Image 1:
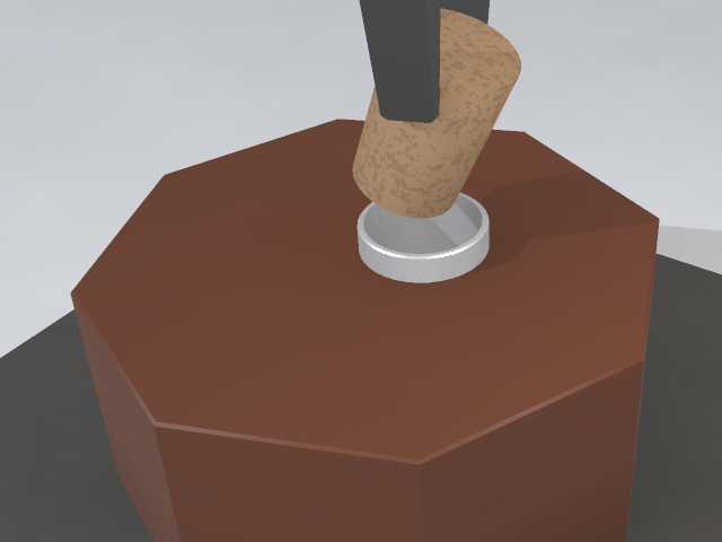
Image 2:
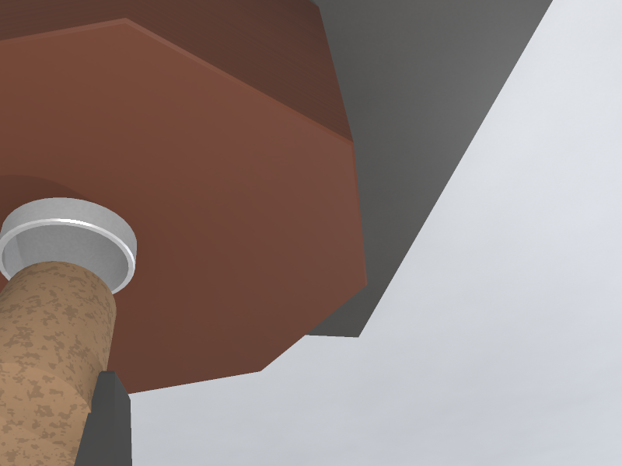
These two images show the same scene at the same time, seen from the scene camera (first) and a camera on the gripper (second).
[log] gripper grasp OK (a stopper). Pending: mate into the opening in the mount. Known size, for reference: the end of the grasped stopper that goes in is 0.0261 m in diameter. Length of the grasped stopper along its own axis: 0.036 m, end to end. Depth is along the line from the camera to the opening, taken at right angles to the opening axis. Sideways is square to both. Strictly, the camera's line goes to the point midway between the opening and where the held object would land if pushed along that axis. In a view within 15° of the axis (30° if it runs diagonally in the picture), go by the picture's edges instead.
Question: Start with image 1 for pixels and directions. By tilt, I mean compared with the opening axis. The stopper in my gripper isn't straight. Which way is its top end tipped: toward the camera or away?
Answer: Toward the camera.

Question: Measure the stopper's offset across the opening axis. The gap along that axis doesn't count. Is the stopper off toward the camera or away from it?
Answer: away
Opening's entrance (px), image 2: [66, 264]
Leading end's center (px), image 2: [59, 308]
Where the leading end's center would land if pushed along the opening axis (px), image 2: [65, 277]
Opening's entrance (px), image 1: [422, 220]
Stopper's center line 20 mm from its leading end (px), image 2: [35, 365]
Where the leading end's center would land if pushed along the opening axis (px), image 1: [406, 213]

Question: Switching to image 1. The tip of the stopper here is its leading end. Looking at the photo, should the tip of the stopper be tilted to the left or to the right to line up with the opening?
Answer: To the right.
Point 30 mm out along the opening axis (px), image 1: [417, 100]
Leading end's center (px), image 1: [404, 181]
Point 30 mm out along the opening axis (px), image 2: [45, 384]
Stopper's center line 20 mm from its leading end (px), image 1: [432, 110]
